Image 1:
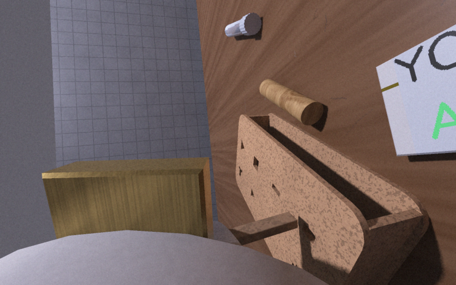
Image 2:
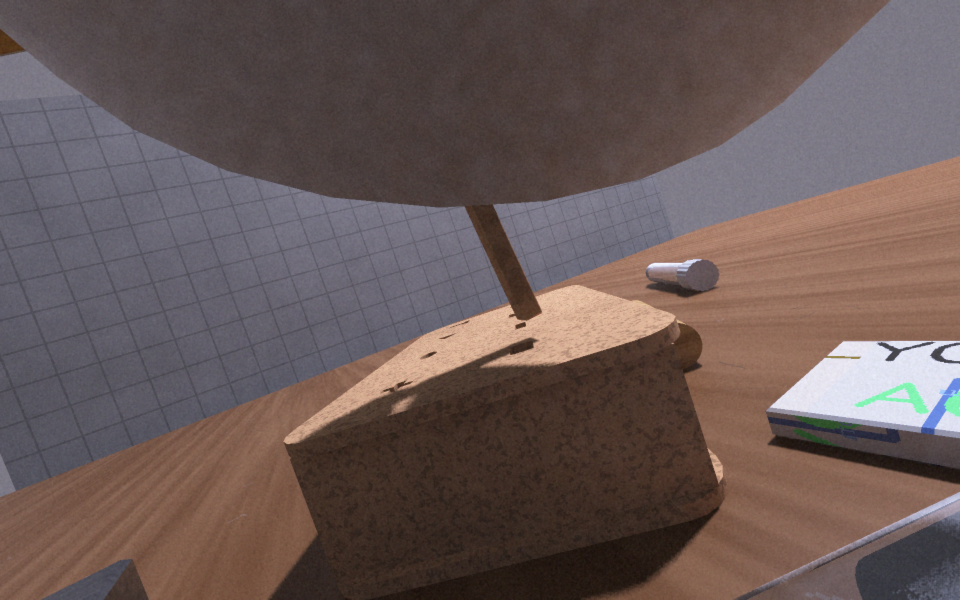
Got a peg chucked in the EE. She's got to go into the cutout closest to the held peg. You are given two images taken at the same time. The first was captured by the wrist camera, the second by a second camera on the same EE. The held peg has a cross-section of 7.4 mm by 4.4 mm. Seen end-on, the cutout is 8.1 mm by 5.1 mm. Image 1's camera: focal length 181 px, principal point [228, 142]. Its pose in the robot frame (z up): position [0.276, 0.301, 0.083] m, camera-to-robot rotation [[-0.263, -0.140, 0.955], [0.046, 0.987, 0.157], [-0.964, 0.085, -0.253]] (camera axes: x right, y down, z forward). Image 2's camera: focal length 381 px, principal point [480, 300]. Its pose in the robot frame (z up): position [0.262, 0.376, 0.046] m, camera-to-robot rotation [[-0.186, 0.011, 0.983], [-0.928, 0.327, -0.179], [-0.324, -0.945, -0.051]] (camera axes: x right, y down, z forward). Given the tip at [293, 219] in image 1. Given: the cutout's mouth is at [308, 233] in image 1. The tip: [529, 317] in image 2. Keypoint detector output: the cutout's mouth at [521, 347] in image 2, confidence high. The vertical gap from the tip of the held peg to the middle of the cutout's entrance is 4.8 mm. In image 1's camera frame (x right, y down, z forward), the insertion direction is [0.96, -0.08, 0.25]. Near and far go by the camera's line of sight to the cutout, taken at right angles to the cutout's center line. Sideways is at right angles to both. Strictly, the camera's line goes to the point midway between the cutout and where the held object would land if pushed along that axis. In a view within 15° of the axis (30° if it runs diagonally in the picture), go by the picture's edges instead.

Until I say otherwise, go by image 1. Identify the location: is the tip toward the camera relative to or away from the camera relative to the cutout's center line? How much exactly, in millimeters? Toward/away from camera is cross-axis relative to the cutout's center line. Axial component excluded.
0 mm

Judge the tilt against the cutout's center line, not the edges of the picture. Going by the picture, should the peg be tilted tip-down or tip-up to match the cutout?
tip-down

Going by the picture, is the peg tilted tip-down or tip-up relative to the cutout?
tip-up

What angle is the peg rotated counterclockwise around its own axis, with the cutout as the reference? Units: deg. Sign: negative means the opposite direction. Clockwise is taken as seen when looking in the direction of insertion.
+16

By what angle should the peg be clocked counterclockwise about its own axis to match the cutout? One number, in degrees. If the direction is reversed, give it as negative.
-16

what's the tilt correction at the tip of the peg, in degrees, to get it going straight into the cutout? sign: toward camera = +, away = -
-5°

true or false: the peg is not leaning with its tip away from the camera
true

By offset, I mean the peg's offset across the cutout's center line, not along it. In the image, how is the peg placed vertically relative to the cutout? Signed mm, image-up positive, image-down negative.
+7 mm
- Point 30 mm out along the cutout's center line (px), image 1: [246, 248]
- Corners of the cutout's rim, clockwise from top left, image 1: [304, 221], [315, 237], [313, 244], [301, 229]
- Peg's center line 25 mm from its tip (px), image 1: [243, 234]
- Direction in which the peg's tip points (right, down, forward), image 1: [0.96, -0.18, 0.20]
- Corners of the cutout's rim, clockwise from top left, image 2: [510, 347], [532, 340], [534, 348], [509, 355]
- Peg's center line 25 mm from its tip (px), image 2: [482, 215]
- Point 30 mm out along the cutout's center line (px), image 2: [475, 211]
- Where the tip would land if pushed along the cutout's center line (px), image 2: [536, 337]
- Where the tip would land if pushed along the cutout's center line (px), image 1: [302, 217]
